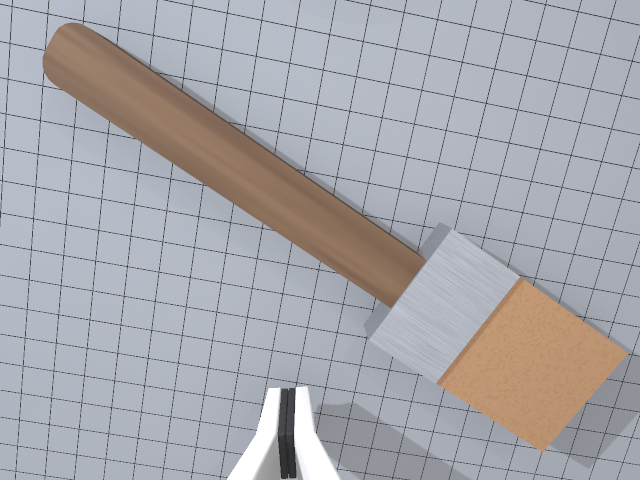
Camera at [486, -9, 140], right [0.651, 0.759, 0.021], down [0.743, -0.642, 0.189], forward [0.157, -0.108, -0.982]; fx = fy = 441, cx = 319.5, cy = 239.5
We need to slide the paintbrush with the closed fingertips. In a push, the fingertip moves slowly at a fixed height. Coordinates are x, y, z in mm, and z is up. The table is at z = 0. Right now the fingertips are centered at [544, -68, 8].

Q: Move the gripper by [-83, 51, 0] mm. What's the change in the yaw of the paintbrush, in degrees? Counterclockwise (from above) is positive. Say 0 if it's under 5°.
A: -16

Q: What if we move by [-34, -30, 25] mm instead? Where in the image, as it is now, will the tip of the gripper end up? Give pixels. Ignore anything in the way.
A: [118, 441]

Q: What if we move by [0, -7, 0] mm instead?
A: [275, 420]
